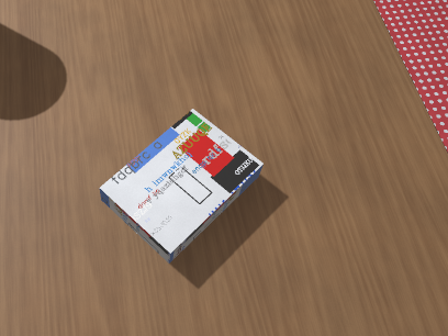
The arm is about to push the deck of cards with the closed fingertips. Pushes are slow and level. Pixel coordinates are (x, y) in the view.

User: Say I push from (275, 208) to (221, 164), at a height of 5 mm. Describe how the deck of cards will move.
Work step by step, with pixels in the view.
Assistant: In the view, it goes mostly left.
The center of mass is at (181, 182).
The push's line passes above the center of mass.
Pushing left, above the center of mass, turns it counterclockwise.
Answer: It slides, and turns counterclockwise by about 30° (seen from above).
